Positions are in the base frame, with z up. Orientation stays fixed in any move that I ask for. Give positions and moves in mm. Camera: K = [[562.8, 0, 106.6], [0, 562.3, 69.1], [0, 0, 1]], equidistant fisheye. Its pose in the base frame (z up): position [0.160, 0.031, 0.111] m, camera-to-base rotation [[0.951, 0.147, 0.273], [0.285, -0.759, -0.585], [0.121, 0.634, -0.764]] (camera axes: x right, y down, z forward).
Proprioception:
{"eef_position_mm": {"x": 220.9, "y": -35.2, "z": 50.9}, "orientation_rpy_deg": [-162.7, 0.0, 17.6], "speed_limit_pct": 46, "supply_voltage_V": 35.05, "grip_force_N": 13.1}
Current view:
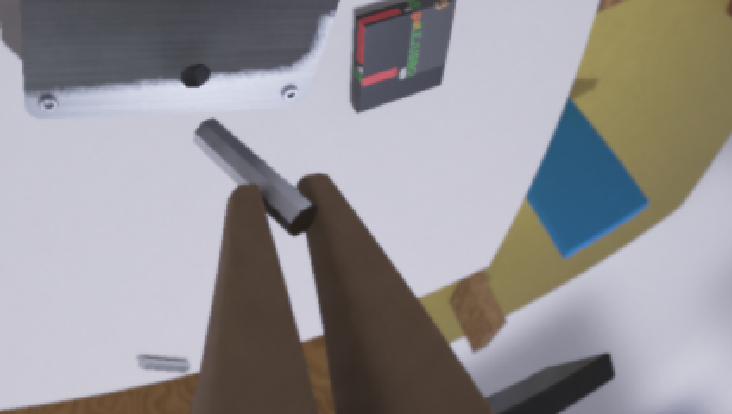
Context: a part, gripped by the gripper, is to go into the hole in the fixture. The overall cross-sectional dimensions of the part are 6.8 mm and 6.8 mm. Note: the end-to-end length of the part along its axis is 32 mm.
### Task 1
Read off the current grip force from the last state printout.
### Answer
13.1 N

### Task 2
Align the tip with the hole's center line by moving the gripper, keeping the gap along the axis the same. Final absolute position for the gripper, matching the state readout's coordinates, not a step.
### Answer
{"x": 220.0, "y": -31.0, "z": 50.9}
